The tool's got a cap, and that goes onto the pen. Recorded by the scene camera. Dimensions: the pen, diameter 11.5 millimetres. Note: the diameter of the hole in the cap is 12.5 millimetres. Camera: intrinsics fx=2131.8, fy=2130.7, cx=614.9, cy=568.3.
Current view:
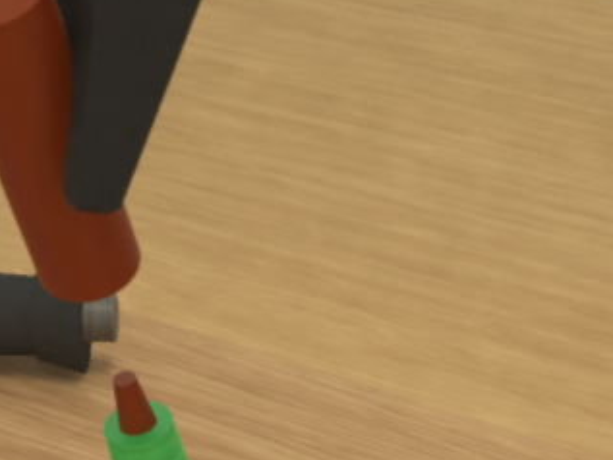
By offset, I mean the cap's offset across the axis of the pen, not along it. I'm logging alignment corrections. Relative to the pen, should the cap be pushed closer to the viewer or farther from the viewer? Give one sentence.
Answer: It should be pushed farther from the viewer.
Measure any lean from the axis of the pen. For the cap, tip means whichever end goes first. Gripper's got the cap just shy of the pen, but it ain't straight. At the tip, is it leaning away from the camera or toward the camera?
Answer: Away
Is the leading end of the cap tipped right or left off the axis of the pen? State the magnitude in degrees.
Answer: 2 deg right
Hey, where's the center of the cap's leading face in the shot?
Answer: x=89, y=264
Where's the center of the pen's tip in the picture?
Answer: x=124, y=378
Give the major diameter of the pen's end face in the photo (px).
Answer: 24
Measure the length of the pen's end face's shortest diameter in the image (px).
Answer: 14
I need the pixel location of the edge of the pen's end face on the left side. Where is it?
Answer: x=112, y=381
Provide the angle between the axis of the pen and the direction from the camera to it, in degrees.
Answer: 52
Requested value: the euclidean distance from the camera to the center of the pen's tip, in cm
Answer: 32.4 cm
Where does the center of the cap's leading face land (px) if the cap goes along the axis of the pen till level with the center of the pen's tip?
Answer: x=129, y=394
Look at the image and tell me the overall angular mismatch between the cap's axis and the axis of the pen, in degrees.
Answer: 11
